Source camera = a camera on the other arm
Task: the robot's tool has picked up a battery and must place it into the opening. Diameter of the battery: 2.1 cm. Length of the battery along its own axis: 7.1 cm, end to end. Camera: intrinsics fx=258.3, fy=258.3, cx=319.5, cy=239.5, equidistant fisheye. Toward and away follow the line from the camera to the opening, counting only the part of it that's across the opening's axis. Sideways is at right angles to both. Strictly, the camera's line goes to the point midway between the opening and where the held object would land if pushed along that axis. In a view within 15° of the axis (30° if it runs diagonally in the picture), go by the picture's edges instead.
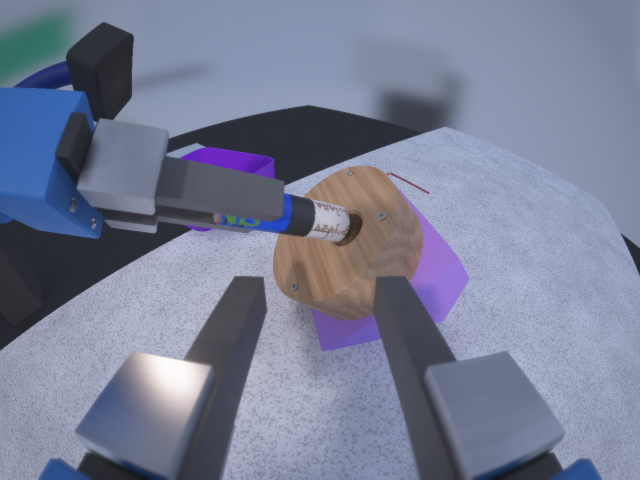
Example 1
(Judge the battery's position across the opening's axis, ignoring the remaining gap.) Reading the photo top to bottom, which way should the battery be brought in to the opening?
Toward the top
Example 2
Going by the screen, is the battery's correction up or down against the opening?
The correction is up on the screen.
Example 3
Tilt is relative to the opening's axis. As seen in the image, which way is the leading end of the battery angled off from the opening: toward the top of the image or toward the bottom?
top
